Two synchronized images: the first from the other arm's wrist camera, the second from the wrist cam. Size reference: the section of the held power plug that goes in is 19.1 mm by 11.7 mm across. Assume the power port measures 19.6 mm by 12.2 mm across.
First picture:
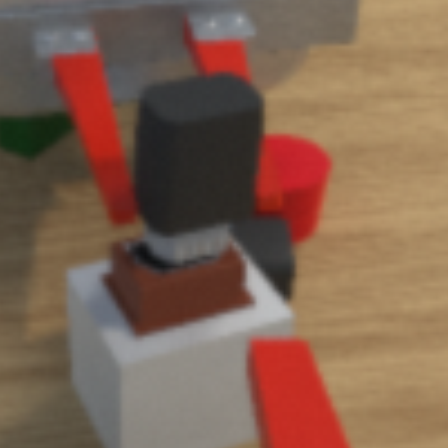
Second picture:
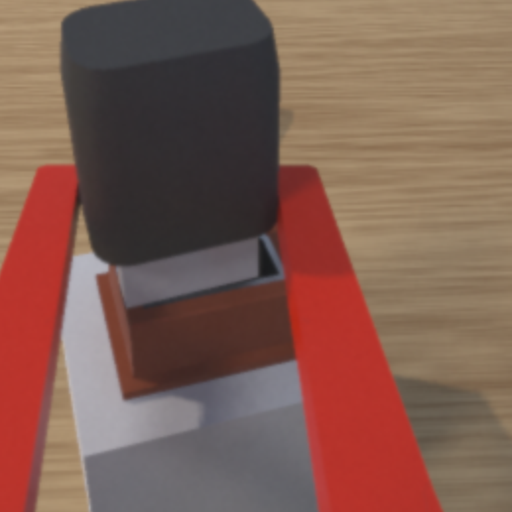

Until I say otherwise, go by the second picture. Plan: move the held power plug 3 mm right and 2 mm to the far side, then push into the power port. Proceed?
No. Tilt the held power plug's rear end 2.3° right, pivoting on its tip. Then make that move, and slide it straight in.
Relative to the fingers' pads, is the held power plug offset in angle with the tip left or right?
right
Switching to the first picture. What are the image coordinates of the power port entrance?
(177, 250)
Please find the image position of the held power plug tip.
(189, 242)
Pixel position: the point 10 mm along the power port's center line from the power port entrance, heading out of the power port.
(178, 215)
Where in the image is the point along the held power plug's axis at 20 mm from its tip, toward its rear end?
(195, 172)
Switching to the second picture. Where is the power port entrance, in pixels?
(203, 258)
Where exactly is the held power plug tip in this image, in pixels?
(182, 264)
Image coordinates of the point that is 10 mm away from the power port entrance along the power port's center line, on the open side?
(203, 207)
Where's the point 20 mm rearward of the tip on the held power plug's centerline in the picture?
(174, 155)
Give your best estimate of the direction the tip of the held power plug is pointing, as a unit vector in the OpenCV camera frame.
[0.06, 0.85, 0.52]
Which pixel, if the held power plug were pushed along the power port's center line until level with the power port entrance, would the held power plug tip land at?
(182, 267)
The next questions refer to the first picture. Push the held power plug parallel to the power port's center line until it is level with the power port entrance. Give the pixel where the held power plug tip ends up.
(189, 244)
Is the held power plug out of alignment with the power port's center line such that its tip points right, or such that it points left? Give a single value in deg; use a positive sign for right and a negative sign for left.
-2.5
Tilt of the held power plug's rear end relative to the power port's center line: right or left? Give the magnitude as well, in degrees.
2.5° right
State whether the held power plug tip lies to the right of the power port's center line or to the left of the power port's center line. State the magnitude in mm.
3 mm right
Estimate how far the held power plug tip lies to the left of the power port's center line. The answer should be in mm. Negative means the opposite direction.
-3
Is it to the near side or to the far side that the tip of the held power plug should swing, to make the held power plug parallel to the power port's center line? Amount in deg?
1.0° to the near side
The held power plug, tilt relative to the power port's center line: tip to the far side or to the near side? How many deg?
1.0° to the far side
